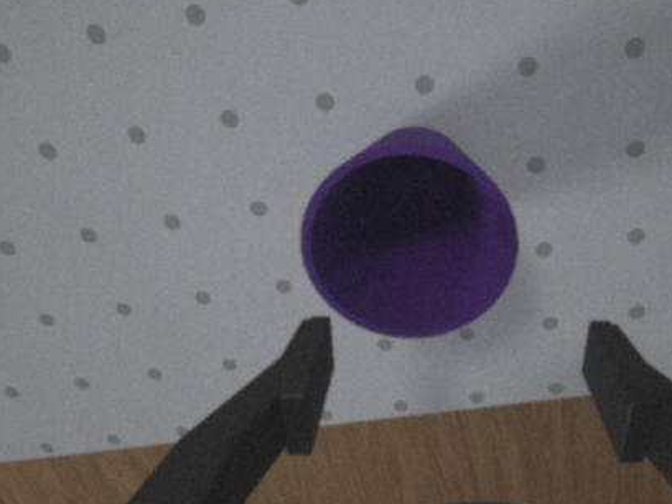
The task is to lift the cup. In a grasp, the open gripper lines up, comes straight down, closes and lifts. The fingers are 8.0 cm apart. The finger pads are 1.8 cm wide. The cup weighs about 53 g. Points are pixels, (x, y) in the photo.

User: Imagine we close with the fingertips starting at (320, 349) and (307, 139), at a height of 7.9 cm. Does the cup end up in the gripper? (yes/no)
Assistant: no
